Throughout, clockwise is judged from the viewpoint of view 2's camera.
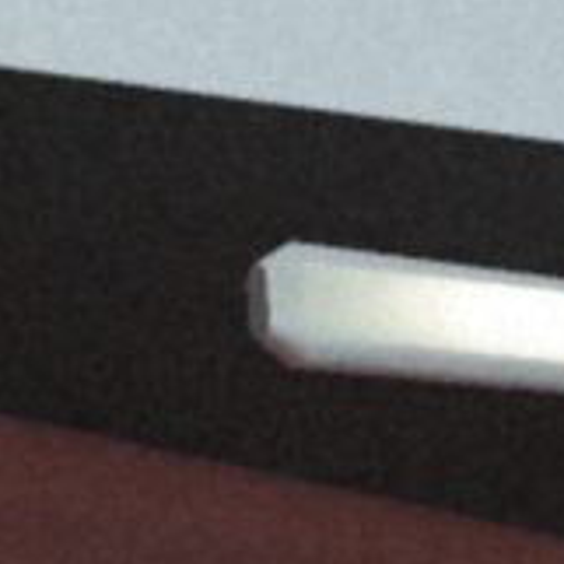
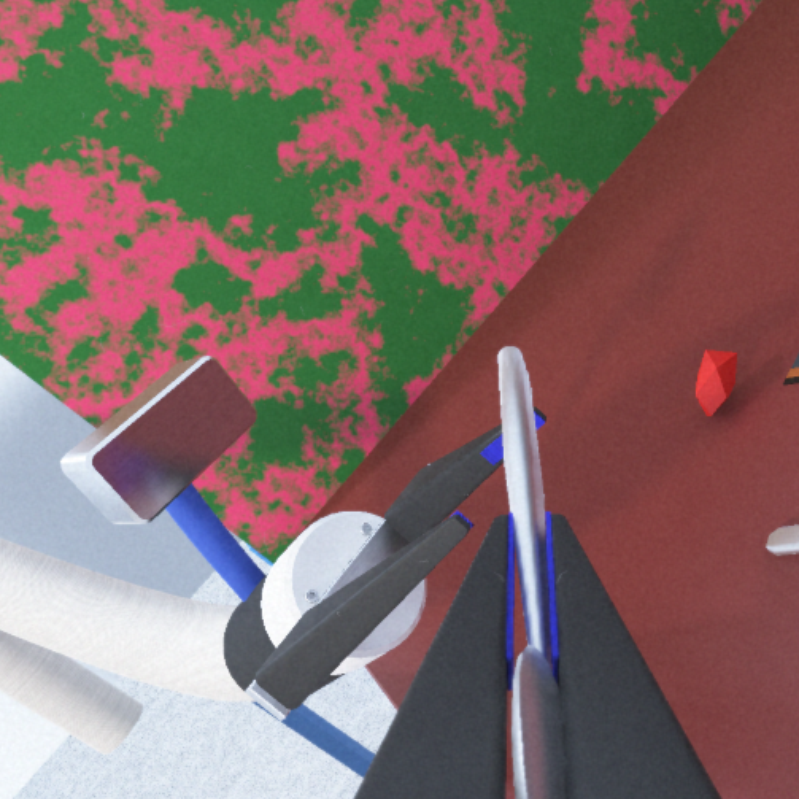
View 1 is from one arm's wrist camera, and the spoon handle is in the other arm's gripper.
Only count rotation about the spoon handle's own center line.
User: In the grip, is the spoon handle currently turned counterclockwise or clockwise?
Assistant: counterclockwise
